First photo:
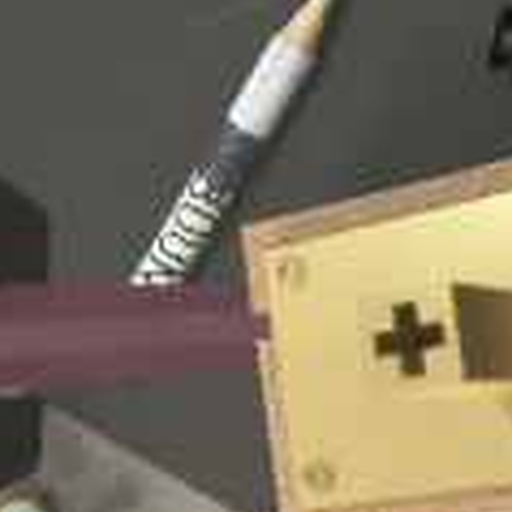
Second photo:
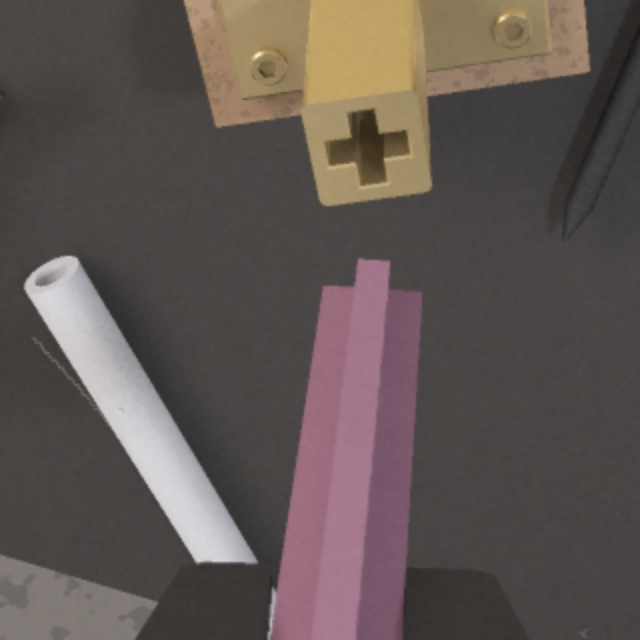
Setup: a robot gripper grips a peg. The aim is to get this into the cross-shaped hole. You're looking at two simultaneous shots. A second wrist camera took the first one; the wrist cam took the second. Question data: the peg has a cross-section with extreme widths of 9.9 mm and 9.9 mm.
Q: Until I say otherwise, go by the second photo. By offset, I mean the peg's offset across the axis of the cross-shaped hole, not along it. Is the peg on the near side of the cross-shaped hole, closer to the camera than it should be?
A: Yes

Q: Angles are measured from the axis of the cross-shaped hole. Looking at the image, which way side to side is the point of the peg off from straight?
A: Right

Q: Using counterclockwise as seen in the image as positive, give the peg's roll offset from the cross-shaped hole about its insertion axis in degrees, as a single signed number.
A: -11

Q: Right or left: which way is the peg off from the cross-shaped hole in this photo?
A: It's off to the right.
